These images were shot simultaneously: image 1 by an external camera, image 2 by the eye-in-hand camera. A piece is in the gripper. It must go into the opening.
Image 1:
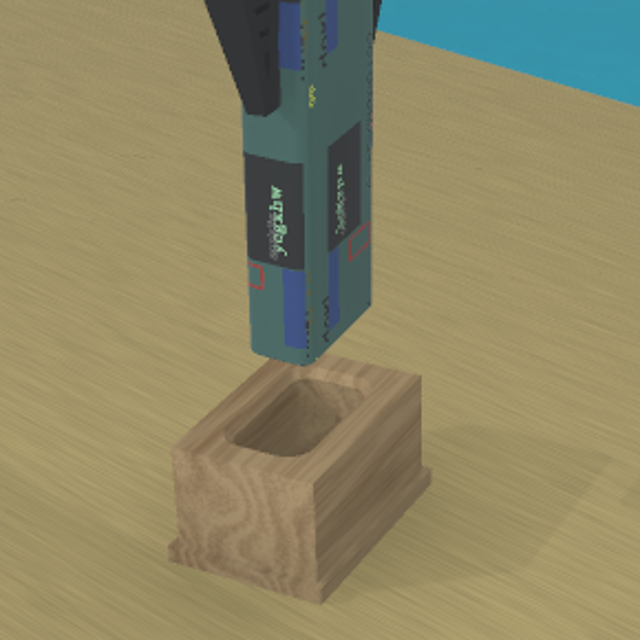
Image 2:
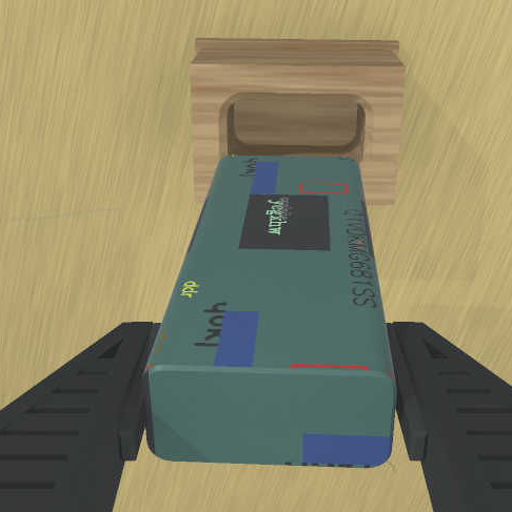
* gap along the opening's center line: 23.7 mm
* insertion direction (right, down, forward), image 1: [0.04, 0.80, 0.60]
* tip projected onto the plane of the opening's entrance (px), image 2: (288, 157)
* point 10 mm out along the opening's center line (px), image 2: (296, 148)
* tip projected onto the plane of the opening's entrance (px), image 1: (315, 418)
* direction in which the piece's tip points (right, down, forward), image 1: [0.02, 0.78, 0.63]
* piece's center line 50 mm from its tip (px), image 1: (308, 117)
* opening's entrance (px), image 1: (298, 410)
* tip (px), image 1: (312, 327)
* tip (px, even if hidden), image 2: (288, 187)
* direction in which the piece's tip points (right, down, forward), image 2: [0.05, -0.42, 0.91]
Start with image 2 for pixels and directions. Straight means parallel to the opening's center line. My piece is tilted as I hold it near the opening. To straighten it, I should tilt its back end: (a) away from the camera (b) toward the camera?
b
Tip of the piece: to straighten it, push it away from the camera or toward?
Away
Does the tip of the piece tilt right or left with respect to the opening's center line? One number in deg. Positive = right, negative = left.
2
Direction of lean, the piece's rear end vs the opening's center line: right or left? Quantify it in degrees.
left, 2 deg
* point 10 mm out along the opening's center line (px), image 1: (297, 372)
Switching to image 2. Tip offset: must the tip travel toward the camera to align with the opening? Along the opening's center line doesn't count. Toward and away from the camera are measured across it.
yes
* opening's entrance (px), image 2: (295, 137)
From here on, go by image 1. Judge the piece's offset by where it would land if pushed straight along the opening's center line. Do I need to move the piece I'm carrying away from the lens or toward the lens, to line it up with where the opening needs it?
I need to move it away from the lens.
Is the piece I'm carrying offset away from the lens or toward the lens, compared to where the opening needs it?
It's offset toward the lens.
